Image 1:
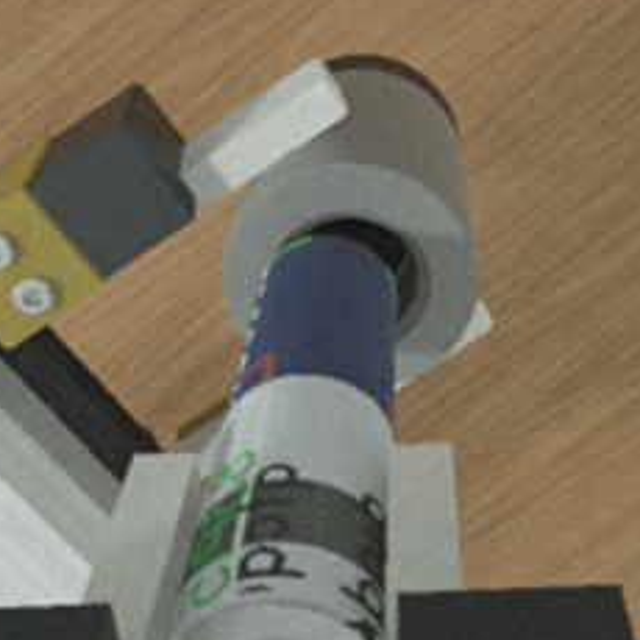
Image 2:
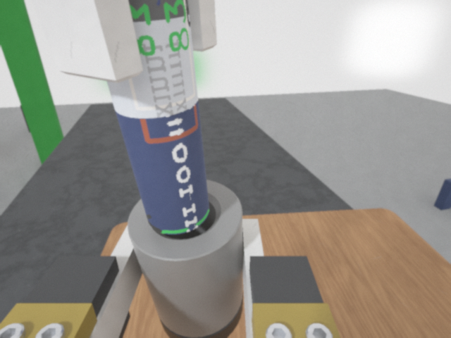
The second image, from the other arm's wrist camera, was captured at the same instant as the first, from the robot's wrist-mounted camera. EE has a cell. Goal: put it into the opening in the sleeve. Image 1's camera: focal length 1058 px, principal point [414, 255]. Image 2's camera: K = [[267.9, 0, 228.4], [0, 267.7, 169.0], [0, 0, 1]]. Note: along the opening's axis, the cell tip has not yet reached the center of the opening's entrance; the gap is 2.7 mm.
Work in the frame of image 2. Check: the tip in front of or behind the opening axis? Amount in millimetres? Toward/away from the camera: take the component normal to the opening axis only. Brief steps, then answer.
Image 2: tip at [178, 211], opening at [185, 212]
Image 1: tip at [327, 295], opening at [350, 284]
Let g be the gap along the axis, d the offset away from image 2's camera, and s the offset to the right in image 2
s ≈ -2.0 mm
In image 2 it looks 0.5 mm out along the axis: 0.73 g + 0.68 d + 0.01 s = 0.5
In image 1 it looks 1.7 mm out along the axis: 0.46 g - 0.71 d + 0.53 s = 1.7
Solving: g = 2.7 mm, d = -2.1 mm
=> 2.1 mm in front

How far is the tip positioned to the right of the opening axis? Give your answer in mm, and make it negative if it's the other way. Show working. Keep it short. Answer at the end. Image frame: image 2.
Tip at [178, 211], opening at [185, 212]
Gap along the axis ≈ 2.7 mm
Pushed straight in, it lands at [180, 218]
Its miss has a component of 6.7 px to the left
Scale that way ≈ 3.31 px/mm
Offset = 6.7 / 3.31 = 2.0 mm
=> -2.0
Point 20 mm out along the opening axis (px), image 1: [343, 362]
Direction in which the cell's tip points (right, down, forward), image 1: [-0.01, -0.44, 0.90]
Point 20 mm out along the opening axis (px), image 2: [176, 158]
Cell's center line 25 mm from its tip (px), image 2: [164, 137]
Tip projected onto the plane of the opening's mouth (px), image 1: [329, 286]
